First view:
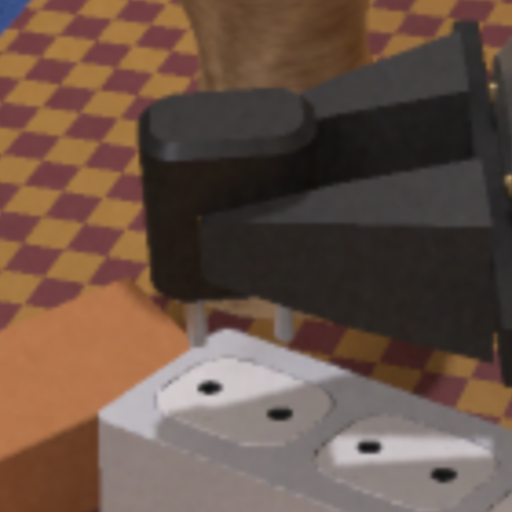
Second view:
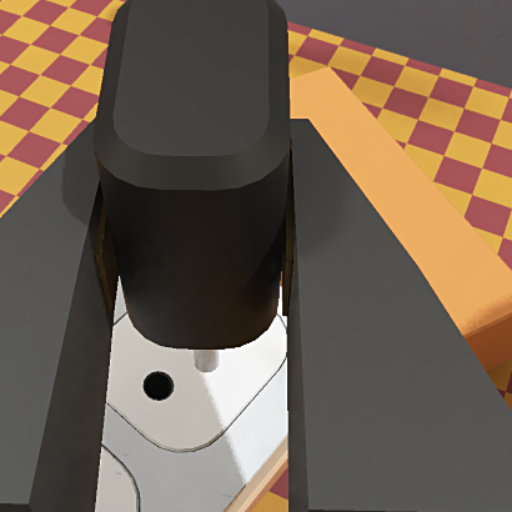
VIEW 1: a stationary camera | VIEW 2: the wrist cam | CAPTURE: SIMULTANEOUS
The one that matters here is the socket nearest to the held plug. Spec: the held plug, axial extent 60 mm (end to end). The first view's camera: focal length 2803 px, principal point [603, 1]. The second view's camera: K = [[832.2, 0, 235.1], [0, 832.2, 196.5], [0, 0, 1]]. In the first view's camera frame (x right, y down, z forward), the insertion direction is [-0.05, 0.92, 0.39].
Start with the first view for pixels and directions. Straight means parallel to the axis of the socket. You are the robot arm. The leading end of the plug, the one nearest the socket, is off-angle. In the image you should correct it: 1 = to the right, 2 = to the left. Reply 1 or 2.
2
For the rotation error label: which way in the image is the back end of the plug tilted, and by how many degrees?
Left, 3°
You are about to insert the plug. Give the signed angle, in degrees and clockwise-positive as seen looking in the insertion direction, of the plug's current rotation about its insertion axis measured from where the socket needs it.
-38°
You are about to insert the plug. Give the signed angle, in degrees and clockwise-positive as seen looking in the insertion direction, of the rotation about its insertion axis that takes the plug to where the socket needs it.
+38°
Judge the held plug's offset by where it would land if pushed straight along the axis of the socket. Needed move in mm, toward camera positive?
1.3 mm
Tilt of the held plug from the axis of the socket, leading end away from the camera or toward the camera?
Away
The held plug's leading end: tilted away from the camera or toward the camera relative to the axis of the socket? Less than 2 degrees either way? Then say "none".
Away
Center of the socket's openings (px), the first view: [244, 400]
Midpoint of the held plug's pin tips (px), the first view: [241, 340]
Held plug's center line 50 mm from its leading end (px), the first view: [229, 153]
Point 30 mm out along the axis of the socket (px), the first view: [245, 280]
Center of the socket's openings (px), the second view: [192, 351]
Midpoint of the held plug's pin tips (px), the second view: [209, 314]
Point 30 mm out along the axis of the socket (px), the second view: [213, 273]
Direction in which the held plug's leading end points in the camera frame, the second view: [0.00, 0.63, 0.78]
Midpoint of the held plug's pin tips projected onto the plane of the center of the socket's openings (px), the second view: [199, 348]
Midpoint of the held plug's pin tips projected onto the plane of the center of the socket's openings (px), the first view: [241, 397]
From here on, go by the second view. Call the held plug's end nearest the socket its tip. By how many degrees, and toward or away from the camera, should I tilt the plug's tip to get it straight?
2 degrees, away from the camera.
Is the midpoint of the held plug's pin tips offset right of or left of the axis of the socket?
Right
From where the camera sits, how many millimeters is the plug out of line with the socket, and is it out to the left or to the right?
1.2 mm, to the right
